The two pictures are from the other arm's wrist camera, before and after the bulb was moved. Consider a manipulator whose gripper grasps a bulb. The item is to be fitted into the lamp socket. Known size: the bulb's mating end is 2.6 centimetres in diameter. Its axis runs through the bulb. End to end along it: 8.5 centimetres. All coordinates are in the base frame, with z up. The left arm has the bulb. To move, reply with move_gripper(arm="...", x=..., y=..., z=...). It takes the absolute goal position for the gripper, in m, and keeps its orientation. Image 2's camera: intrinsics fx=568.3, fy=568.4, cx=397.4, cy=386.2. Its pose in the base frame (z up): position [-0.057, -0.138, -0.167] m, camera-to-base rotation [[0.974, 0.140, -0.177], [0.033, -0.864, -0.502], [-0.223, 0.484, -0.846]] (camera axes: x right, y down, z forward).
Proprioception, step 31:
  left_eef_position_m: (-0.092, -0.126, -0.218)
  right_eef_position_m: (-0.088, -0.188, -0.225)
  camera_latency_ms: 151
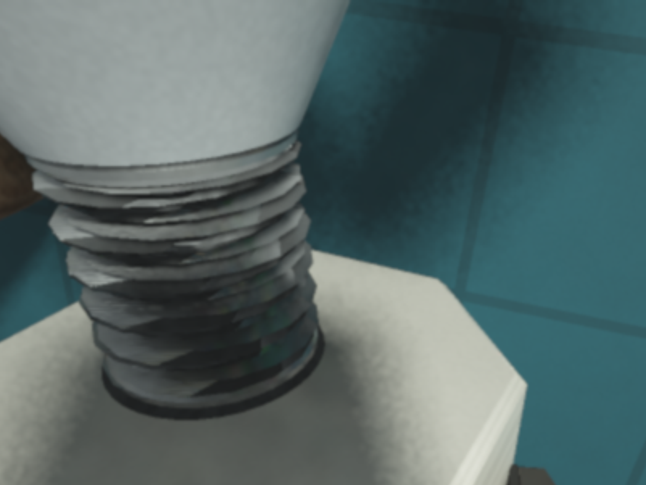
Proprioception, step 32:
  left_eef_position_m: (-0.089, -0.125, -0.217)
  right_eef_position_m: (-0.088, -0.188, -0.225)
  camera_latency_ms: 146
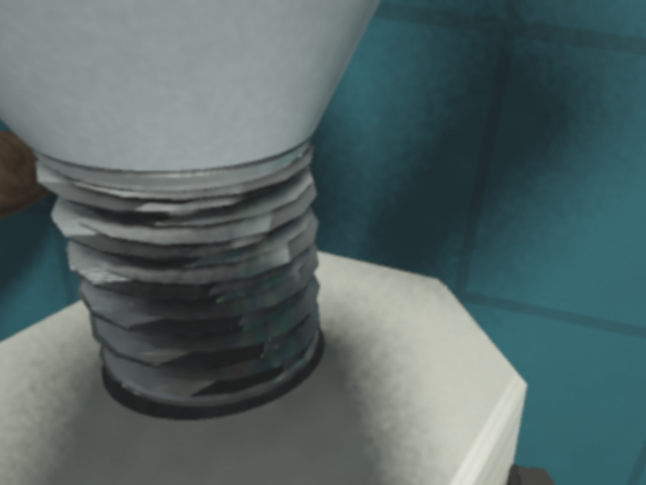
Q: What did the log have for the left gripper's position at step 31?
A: (-0.092, -0.126, -0.218)

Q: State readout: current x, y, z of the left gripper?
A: (-0.089, -0.125, -0.217)

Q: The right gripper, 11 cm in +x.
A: move_gripper(arm="right", x=0.022, y=-0.188, z=-0.225)
